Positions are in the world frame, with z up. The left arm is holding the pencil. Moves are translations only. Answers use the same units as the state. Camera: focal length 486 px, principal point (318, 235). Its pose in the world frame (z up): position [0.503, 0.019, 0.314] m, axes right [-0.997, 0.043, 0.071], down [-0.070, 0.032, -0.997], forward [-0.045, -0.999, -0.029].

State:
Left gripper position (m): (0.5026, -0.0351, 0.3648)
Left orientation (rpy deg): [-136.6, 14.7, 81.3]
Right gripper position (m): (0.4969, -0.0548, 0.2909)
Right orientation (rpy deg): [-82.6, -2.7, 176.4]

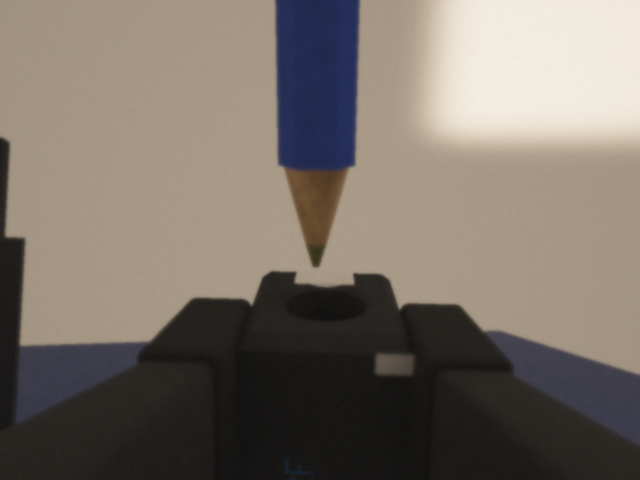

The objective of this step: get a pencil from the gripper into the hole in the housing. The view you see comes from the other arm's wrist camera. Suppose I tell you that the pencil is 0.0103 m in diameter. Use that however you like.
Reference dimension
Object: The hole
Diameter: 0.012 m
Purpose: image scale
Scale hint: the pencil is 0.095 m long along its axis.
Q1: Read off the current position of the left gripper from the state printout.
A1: (0.5026, -0.0351, 0.3648)
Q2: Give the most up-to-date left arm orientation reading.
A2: [-136.6, 14.7, 81.3]
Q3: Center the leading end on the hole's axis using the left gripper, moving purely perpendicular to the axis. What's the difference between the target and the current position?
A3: (-0.0015, -0.0004, 0.0002)
